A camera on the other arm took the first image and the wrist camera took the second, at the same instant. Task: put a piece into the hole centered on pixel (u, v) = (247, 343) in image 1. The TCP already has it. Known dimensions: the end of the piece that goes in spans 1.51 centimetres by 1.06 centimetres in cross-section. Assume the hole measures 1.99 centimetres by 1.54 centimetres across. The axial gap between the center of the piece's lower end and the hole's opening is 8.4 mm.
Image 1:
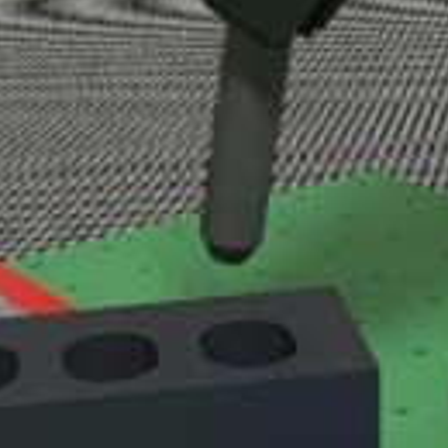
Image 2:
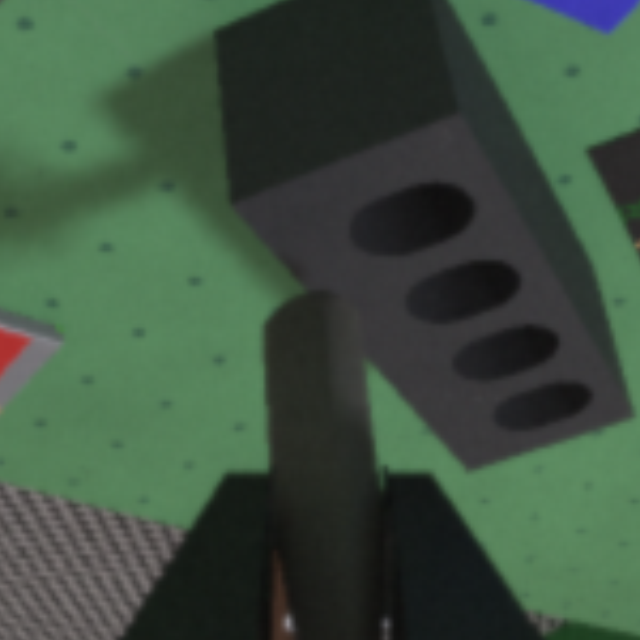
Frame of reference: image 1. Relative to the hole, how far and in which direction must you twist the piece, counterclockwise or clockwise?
Twist it 4° counterclockwise.
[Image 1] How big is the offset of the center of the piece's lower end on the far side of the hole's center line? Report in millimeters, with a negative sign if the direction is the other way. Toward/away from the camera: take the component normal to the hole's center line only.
18.7
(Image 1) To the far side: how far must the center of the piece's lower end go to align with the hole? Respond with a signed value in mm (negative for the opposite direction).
-18.7
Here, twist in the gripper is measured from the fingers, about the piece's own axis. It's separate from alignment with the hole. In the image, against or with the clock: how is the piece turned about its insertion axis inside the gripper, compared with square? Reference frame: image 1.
against the clock
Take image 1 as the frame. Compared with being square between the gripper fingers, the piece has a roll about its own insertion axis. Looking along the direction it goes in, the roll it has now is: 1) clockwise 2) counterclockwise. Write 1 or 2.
2
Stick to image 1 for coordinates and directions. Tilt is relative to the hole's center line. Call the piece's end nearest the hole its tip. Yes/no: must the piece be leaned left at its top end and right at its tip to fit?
yes
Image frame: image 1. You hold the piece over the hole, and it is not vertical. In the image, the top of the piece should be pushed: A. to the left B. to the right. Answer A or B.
A
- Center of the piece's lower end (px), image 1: x=227, y=254
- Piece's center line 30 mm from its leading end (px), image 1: x=252, y=76
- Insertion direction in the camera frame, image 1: [0.06, 0.87, 0.50]
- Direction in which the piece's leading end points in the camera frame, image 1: [-0.12, 0.85, 0.51]
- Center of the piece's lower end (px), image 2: x=308, y=307
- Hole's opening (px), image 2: x=412, y=220
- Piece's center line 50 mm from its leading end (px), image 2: x=333, y=580
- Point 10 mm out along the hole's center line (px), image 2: x=422, y=272
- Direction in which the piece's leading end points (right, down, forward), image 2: [-0.07, -0.74, 0.67]
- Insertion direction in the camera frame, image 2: [-0.11, -0.84, 0.53]
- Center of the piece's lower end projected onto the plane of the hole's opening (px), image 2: x=303, y=264
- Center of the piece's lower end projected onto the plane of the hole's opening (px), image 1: x=230, y=301
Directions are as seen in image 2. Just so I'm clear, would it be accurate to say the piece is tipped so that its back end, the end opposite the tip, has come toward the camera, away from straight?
Yes
